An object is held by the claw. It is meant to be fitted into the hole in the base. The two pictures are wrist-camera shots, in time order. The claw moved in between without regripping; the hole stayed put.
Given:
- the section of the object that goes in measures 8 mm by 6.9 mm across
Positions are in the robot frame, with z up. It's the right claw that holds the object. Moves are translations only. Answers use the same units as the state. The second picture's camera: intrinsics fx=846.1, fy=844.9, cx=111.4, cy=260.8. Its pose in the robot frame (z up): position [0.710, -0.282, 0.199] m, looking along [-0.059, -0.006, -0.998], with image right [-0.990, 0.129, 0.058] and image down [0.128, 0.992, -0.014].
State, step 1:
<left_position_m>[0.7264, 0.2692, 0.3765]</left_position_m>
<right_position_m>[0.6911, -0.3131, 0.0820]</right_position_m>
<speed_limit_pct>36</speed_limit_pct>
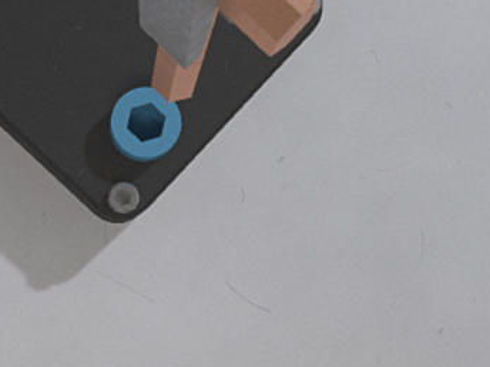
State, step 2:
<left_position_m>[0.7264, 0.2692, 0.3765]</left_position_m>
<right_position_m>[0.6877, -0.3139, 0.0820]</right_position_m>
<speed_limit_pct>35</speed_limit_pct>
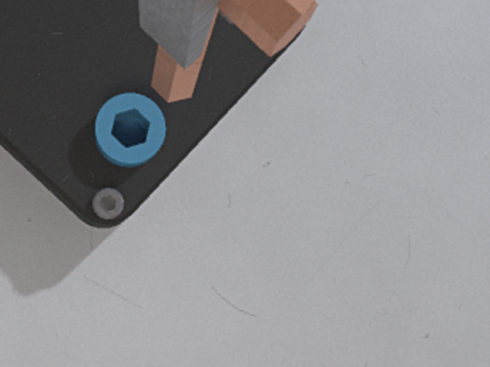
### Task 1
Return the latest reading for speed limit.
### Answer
35%
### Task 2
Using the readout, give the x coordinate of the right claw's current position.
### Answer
0.6877 m
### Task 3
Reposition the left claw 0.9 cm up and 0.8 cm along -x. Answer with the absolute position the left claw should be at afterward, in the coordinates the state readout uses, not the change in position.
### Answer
[0.7184, 0.2692, 0.3855]
